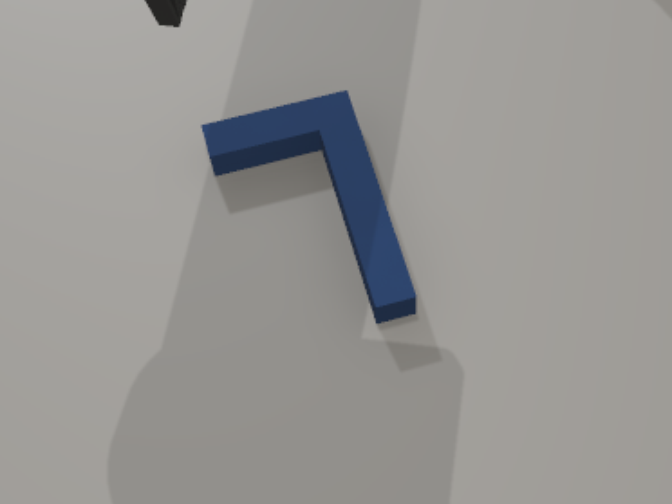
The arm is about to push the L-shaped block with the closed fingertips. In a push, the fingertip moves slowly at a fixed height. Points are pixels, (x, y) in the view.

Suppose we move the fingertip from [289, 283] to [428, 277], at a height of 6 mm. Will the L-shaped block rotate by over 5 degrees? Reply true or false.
true
